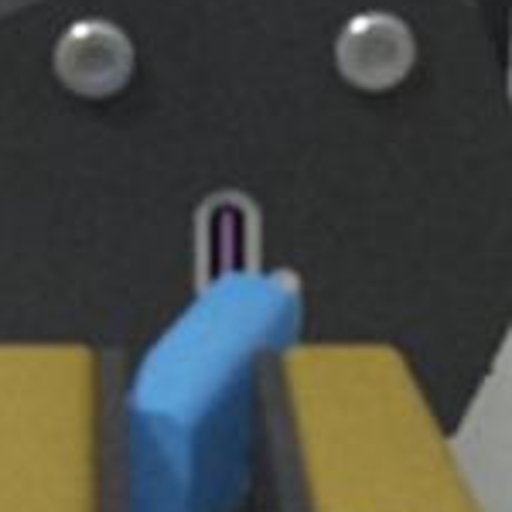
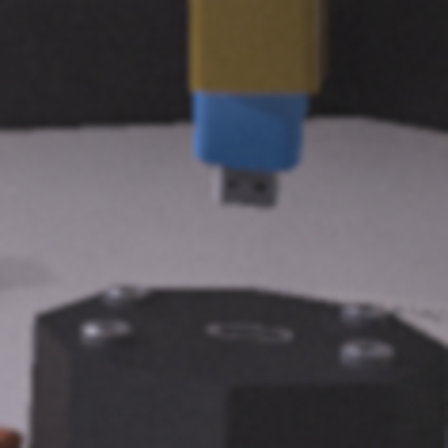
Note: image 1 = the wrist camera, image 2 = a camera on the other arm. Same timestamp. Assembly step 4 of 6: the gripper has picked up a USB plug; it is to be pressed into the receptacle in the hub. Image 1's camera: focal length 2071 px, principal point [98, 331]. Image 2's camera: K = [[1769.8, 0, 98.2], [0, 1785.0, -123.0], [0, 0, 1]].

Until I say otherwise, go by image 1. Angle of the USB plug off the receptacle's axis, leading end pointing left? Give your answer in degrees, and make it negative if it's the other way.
-24

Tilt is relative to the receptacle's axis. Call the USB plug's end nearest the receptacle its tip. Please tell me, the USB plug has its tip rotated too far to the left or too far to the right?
Too far to the right.

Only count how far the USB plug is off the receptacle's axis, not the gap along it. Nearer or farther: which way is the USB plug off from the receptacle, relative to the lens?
Nearer

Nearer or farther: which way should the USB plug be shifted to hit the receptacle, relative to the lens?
Farther

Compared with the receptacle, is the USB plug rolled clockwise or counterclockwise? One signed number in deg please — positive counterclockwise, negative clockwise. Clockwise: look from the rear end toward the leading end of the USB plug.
-2
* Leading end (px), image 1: [285, 317]
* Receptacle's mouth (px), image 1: [227, 252]
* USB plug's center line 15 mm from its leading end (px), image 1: [213, 405]
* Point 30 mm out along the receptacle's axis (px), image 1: [252, 422]
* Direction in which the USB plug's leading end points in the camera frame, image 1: [0.41, -0.42, 0.81]
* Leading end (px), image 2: [246, 202]
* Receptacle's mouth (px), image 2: [250, 332]
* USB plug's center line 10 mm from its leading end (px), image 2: [248, 136]
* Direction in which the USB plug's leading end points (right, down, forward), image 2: [0.00, 0.92, 0.40]
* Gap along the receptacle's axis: 16.1 mm
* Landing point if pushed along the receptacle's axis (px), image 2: [240, 325]
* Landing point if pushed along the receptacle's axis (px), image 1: [269, 235]
